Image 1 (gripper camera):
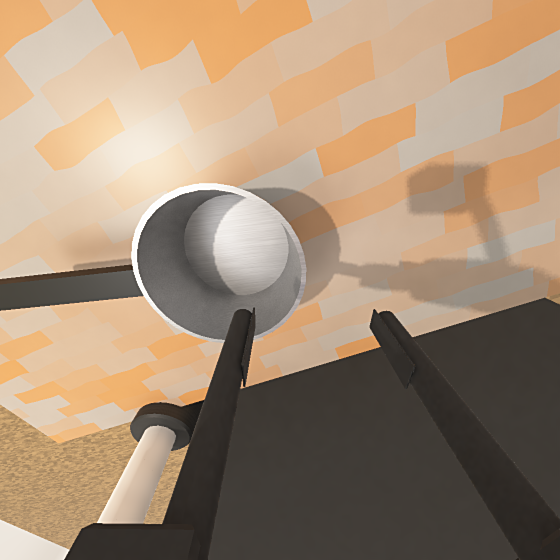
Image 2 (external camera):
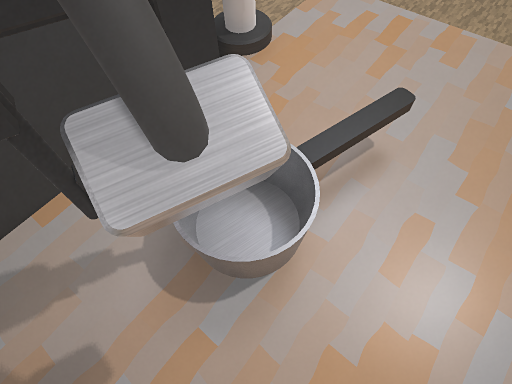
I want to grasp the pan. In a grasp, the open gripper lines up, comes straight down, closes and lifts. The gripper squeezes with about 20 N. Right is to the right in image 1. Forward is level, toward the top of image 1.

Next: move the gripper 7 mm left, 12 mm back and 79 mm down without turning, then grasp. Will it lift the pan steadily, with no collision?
No.

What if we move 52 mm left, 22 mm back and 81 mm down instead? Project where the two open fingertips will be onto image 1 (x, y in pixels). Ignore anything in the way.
[210, 285] and [279, 286]

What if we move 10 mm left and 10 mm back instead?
[238, 330] and [350, 332]

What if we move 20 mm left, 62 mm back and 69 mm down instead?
[245, 328] and [312, 328]

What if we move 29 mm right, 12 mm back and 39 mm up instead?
[314, 393] and [467, 395]

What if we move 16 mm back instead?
[256, 339] and [366, 340]

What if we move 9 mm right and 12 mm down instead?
[271, 304] and [377, 306]

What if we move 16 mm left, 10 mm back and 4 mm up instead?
[227, 335] and [342, 336]

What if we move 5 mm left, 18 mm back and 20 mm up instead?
[243, 368] and [369, 370]
